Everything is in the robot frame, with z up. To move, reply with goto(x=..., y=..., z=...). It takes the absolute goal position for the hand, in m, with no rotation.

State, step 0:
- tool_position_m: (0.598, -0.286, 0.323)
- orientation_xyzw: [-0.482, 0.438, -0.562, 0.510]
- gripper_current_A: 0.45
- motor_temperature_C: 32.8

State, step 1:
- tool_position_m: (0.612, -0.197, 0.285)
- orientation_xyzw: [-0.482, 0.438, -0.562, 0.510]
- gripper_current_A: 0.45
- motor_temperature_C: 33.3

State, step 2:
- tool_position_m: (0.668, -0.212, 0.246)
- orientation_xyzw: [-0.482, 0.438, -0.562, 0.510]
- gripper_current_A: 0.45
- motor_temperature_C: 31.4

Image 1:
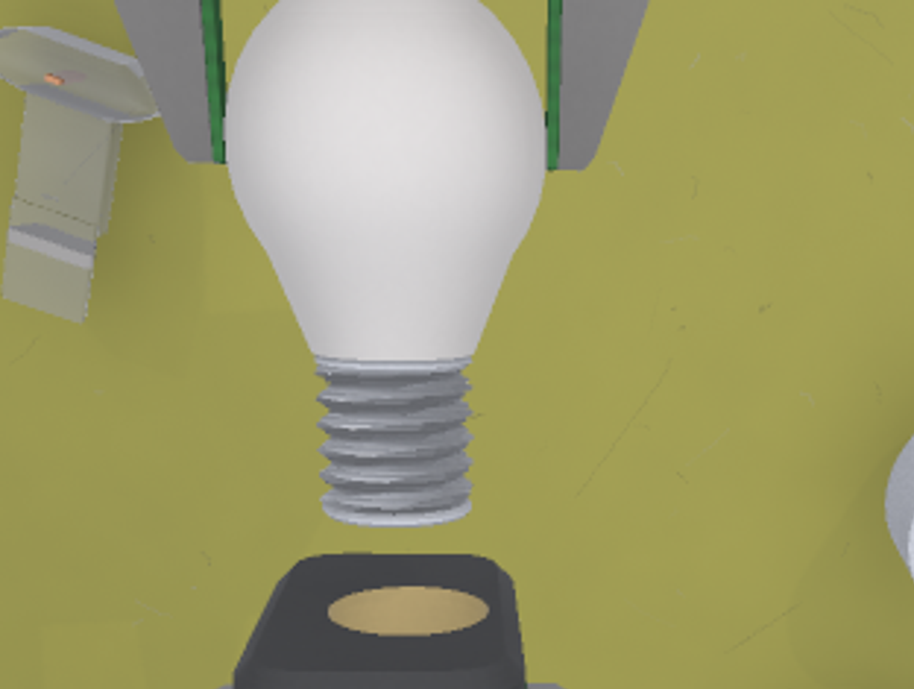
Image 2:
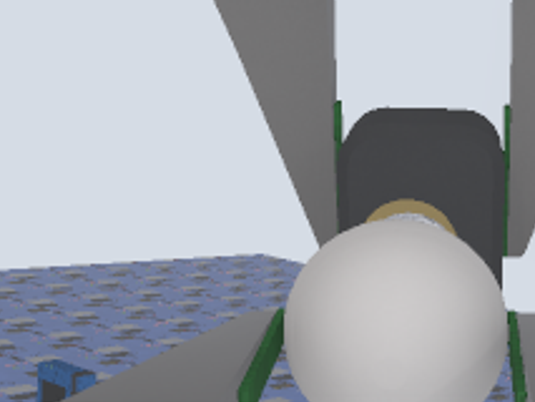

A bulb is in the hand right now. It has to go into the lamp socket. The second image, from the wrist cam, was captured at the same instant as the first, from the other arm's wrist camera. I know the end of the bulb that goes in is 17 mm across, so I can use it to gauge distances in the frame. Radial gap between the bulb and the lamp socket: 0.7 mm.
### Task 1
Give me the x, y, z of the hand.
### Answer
(0.668, -0.212, 0.246)
